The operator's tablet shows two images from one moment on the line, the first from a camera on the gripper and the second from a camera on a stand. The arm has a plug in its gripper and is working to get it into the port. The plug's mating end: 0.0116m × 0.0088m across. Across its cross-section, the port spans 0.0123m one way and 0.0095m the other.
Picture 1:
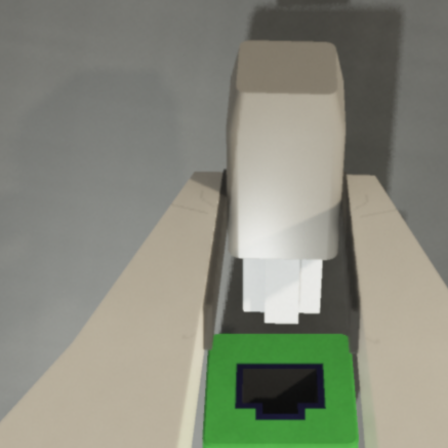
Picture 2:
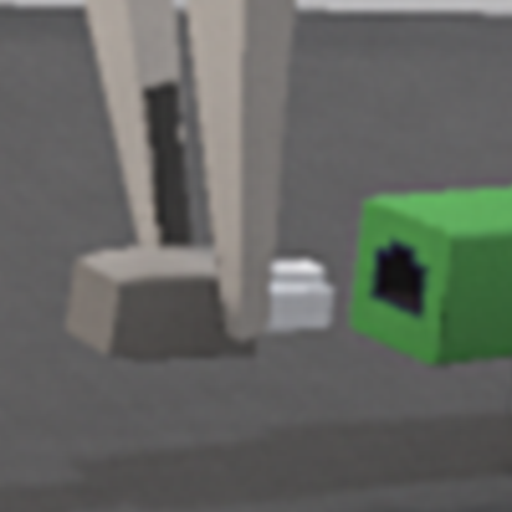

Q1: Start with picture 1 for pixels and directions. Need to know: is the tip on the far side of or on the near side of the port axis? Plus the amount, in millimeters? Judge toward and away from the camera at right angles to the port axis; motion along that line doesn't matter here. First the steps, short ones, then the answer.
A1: Picture 1: tip at [281, 297], port at [280, 385]
Picture 2: tip at [311, 297], port at [398, 282]
Let g be the gap along the axis, d the offset away from picture 1's camera, and s the offset to the right in picture 1
s ≈ 0.0 mm
In picture 1 it looks 13.3 mm out along the axis: 0.67 g + 0.75 d = 13.3
In picture 2 it looks 1.3 mm across the axis (down is positive): 0.94 d - 0.35 s = 1.3
Solving: g = 18.3 mm, d = 1.4 mm
=> far side, 1.4 mm
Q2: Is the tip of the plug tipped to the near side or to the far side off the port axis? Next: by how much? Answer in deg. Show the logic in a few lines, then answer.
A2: If it were straight, the plug would be seen about 46° from end-on
It's seen about 43° from end-on
Its rear end leans 46 - 43 = 3° to the near side, so its tip points to the far side
=> far side, 3 deg
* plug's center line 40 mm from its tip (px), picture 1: [286, 89]
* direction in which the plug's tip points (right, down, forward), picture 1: [-0.02, 0.81, 0.58]
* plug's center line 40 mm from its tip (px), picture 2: [112, 305]
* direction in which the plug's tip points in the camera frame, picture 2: [0.85, -0.04, 0.53]
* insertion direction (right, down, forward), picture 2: [0.85, -0.09, 0.51]
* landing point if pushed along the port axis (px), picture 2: [397, 289]
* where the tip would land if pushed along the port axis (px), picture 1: [280, 379]
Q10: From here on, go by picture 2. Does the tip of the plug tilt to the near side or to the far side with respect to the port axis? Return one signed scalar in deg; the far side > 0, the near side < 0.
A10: 1
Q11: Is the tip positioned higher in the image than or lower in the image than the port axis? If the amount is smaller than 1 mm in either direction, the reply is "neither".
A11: lower
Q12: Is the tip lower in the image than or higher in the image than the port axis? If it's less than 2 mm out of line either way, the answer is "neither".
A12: neither
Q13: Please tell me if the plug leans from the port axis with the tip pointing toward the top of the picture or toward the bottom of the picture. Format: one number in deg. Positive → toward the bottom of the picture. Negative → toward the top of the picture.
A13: 3
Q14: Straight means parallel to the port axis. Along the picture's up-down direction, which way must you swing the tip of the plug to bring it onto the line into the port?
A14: Upward
